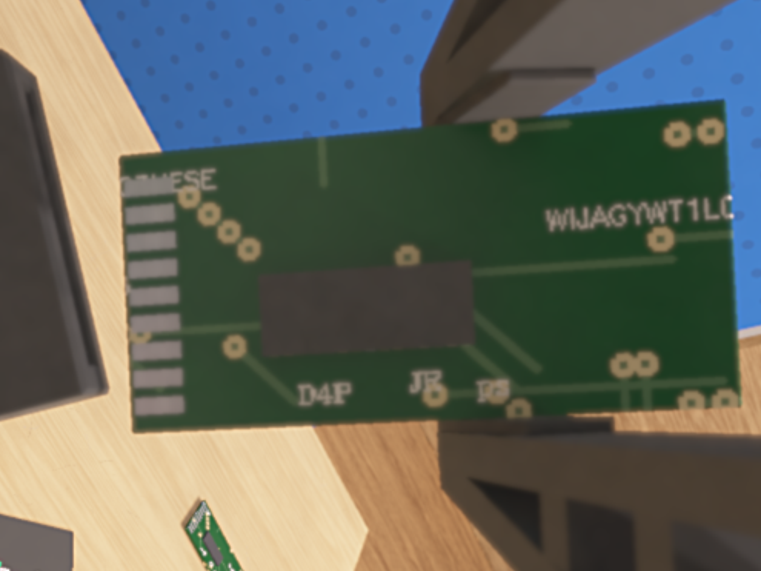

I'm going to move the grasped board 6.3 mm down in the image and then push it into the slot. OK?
Not yet. That move goes the wrong way. Swing the grasped board's rear end 11 degrees up in the image, pivoting on its tip. Shift the grasped board 6.3 mm up in the image. Then guide it straight in.
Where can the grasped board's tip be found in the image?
x=126, y=295
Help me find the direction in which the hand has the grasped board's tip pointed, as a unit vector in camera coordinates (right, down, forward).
[-0.98, 0.05, 0.19]
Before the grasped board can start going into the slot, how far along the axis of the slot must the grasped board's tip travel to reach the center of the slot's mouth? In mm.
3.4 mm
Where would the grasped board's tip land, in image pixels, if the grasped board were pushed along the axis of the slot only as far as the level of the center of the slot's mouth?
x=83, y=307
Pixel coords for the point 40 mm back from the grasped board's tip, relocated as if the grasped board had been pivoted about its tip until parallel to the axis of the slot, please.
x=693, y=141
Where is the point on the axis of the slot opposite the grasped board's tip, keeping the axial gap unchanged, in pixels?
x=104, y=213
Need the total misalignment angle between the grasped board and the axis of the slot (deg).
11 degrees
